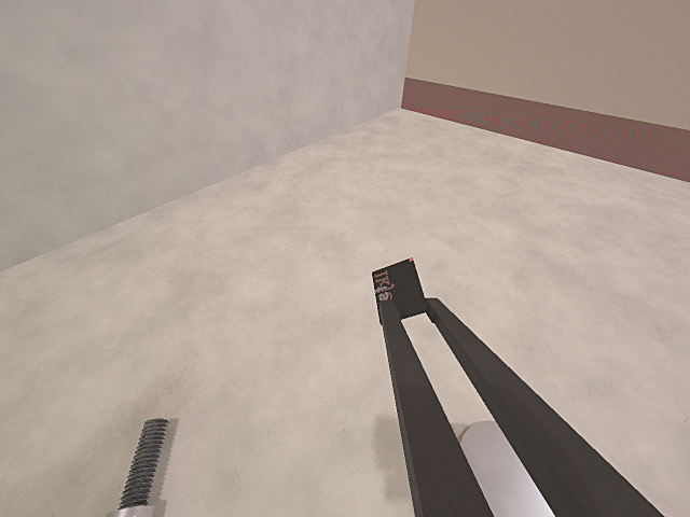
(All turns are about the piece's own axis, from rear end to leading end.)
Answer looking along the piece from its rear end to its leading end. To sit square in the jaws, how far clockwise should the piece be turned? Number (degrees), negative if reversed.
29
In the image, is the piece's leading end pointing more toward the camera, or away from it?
away
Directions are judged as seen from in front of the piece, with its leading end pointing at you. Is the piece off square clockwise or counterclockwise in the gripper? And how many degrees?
clockwise, 29°
